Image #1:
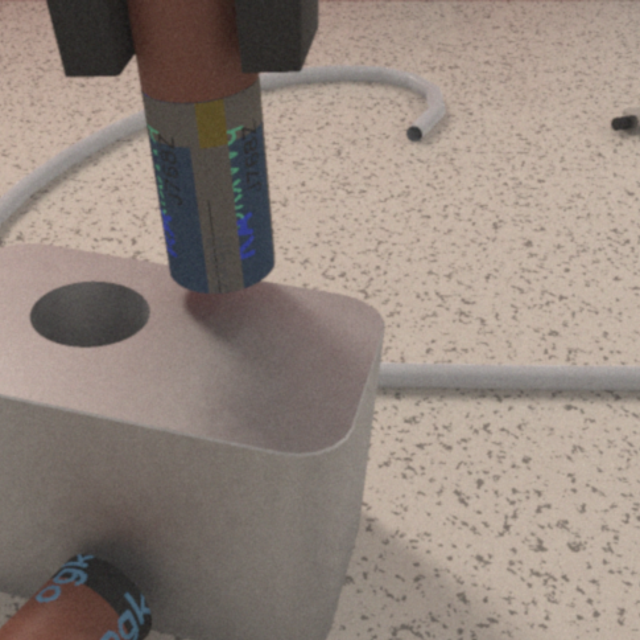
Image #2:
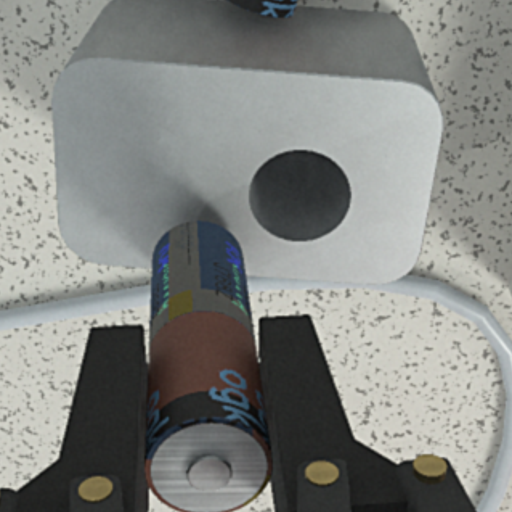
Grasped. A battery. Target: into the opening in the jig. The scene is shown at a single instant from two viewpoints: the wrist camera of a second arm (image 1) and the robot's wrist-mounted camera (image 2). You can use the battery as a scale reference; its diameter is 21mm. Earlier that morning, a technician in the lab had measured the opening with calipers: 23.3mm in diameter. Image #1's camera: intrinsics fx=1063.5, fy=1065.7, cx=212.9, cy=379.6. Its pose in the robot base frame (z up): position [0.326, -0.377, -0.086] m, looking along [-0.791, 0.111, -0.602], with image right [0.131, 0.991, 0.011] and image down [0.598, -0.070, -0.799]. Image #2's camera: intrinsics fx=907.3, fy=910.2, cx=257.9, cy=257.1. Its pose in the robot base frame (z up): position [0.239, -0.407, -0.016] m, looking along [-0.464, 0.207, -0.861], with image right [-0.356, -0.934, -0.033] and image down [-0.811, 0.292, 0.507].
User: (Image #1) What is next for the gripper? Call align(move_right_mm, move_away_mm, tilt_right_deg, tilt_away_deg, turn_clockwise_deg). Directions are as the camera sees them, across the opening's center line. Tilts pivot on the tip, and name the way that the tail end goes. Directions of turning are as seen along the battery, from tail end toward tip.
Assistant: align(-26.1, -6.6, 7, 0, 0)
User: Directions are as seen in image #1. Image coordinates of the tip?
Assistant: (222, 265)
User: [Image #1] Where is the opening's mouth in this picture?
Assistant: (90, 312)
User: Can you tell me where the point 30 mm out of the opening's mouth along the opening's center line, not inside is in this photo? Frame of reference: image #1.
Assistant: (80, 171)
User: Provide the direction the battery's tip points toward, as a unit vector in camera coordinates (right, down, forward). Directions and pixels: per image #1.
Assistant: [0.11, 0.79, 0.60]
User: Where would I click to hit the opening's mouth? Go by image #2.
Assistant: (299, 196)
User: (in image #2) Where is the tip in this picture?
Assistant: (197, 261)
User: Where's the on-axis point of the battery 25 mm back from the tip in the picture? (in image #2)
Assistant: (201, 319)
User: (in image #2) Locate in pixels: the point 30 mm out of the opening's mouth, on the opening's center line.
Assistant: (300, 265)
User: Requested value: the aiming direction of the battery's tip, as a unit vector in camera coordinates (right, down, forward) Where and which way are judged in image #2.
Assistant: [-0.08, -0.48, 0.87]
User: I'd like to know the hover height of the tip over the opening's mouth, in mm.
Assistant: 6
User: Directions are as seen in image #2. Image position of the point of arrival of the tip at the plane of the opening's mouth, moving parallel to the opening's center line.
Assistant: (200, 248)
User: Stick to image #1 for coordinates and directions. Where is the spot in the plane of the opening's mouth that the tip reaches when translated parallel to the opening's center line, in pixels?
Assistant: (222, 291)
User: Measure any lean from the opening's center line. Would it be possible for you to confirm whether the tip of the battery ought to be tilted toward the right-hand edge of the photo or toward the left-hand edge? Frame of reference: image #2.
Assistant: It ought to be tilted toward the right-hand edge.
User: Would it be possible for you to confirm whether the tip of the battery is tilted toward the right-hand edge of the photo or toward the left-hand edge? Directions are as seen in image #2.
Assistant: It is tilted toward the left-hand edge.
